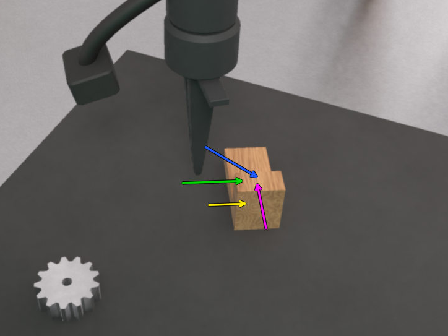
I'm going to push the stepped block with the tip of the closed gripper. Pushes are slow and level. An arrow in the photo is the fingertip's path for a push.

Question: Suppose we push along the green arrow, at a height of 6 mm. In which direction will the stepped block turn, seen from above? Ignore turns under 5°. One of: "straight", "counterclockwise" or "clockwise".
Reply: clockwise
